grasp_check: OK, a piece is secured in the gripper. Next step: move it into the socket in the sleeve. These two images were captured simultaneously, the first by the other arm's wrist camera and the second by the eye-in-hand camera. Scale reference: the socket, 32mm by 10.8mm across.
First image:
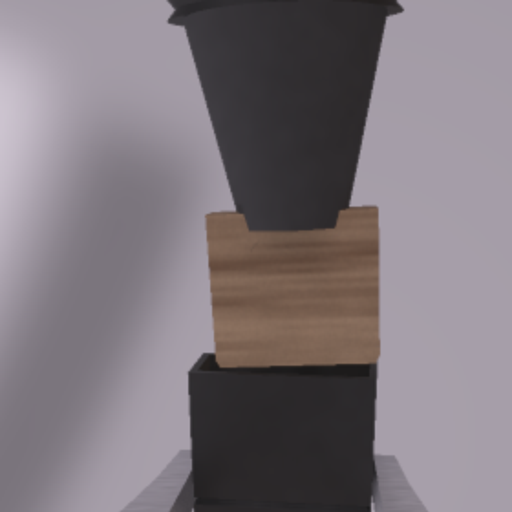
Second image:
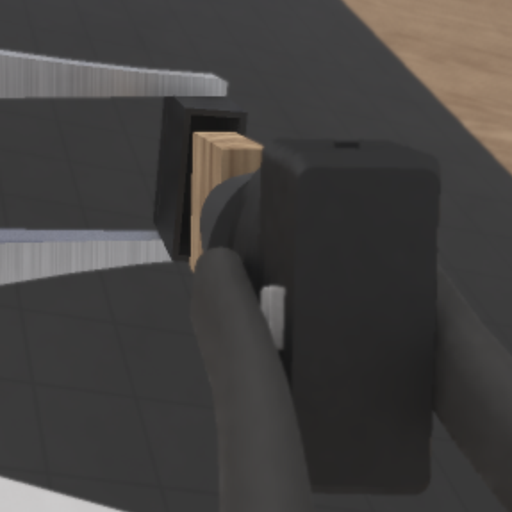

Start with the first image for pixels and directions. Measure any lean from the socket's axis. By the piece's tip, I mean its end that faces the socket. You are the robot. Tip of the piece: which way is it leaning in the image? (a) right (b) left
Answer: a
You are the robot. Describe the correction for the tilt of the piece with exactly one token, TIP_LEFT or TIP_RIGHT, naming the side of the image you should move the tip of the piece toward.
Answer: TIP_LEFT
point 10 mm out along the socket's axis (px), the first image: (285, 313)
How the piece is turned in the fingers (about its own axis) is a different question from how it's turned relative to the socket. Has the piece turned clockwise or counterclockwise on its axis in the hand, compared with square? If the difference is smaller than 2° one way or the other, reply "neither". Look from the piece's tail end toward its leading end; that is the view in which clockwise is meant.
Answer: neither
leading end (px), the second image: (211, 199)
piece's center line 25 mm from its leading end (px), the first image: (293, 224)
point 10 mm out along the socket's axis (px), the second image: (217, 198)
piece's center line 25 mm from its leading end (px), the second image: (240, 223)
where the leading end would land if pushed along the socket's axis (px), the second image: (210, 198)
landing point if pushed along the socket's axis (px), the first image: (298, 365)
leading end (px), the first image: (298, 359)
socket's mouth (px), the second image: (209, 187)
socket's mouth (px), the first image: (285, 365)
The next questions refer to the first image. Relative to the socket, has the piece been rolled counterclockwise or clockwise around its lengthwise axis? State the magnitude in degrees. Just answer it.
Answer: 3.3° counterclockwise
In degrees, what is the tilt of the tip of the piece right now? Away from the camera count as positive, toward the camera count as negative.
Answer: -2.7°
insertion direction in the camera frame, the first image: [-0.01, 0.93, 0.36]
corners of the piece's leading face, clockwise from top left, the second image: (193, 134), (232, 134), (229, 263), (190, 263)
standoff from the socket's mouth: 1 mm
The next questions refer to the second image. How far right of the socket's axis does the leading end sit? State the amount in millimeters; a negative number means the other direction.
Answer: 0
